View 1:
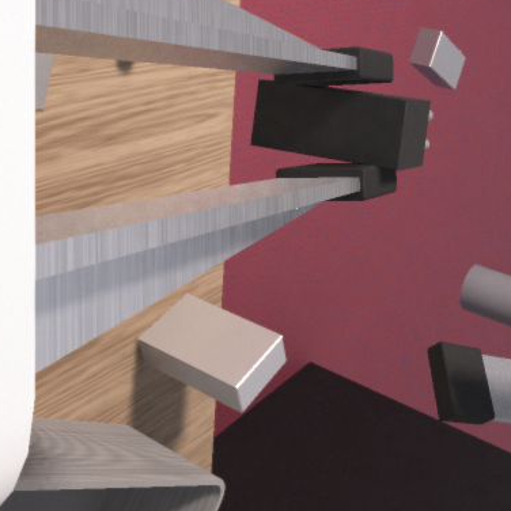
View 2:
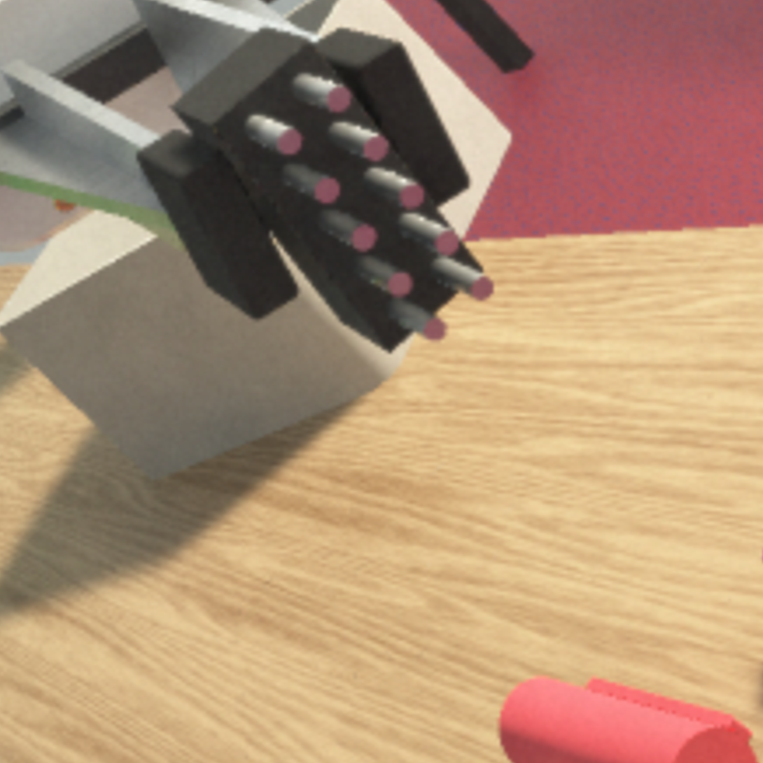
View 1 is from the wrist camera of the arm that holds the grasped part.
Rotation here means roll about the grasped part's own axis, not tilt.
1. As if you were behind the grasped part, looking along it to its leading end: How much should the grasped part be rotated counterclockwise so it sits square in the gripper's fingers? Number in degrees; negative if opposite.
10
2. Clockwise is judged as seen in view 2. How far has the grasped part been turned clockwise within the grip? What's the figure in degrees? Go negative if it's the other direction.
-10
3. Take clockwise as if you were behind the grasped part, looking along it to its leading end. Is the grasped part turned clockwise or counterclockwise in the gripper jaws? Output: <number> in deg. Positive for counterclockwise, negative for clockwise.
-10
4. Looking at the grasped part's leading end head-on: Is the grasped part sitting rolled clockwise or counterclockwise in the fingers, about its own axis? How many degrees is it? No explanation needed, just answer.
Counterclockwise, 10°
